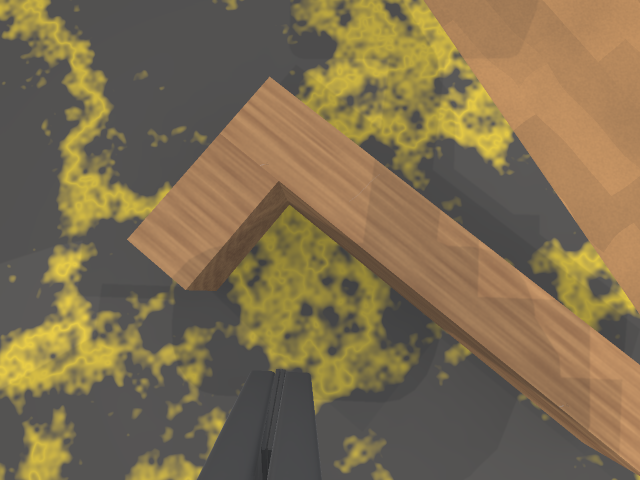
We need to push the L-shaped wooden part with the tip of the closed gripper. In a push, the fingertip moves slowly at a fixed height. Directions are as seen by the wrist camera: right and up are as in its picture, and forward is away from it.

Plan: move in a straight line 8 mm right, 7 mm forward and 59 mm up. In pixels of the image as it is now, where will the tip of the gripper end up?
(317, 137)

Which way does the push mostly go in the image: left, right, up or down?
up

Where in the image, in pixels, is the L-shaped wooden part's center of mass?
(388, 259)

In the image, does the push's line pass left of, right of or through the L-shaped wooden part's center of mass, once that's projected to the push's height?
Left of it

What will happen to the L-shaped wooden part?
It slides, and turns clockwise by about 20° (seen from above).

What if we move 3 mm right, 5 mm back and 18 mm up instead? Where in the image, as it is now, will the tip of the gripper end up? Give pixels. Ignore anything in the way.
(294, 316)

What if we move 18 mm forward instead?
(287, 368)

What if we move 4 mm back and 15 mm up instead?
(279, 330)

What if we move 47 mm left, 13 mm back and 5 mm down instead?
(33, 439)

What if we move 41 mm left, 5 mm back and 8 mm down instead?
(86, 440)
